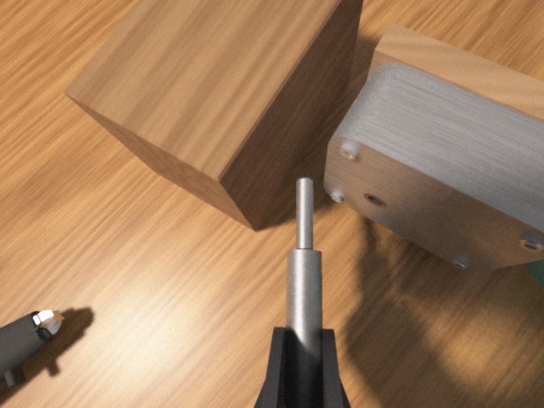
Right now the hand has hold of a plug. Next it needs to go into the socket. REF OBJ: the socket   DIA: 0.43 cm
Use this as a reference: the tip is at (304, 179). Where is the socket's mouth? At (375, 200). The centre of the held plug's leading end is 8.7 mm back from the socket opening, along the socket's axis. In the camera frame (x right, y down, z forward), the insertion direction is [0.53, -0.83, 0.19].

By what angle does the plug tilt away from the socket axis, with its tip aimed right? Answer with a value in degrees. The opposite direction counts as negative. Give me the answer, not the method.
-30.1

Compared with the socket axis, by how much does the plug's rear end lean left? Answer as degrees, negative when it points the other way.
-30.1

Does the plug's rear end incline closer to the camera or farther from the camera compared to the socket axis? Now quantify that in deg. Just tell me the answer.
Closer, 2.5 degrees

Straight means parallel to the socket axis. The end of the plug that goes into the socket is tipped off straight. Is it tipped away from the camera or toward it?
away

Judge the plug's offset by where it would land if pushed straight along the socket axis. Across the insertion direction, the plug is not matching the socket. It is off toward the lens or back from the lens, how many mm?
Toward the lens, 12.6 mm.

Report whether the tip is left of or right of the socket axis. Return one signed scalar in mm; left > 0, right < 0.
18.5

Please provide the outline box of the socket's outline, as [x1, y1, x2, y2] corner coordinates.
[368, 196, 382, 204]

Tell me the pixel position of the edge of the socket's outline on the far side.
(373, 202)

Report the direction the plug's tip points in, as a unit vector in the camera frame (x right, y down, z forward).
[0.03, -0.96, 0.27]

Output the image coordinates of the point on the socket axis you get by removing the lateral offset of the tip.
(360, 226)

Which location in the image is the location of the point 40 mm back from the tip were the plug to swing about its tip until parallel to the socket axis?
(214, 324)

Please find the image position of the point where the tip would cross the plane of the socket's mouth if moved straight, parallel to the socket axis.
(322, 150)

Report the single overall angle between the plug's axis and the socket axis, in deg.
30.2 degrees
